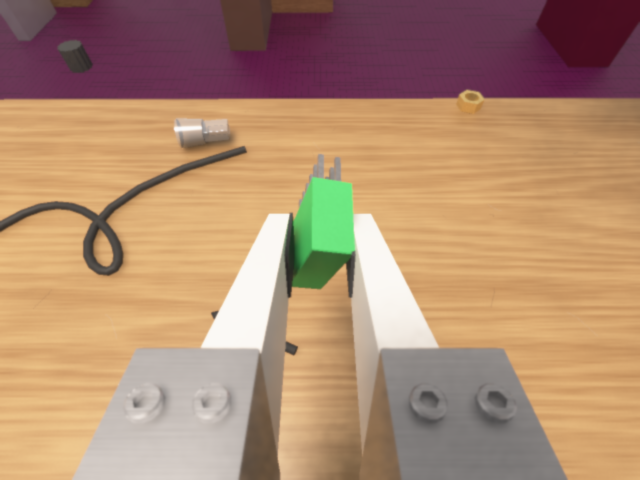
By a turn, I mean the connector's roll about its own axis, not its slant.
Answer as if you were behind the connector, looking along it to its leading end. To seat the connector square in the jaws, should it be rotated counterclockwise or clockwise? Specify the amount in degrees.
counterclockwise, 15 degrees

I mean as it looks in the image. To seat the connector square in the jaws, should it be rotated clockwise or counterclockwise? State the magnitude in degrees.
counterclockwise, 15 degrees
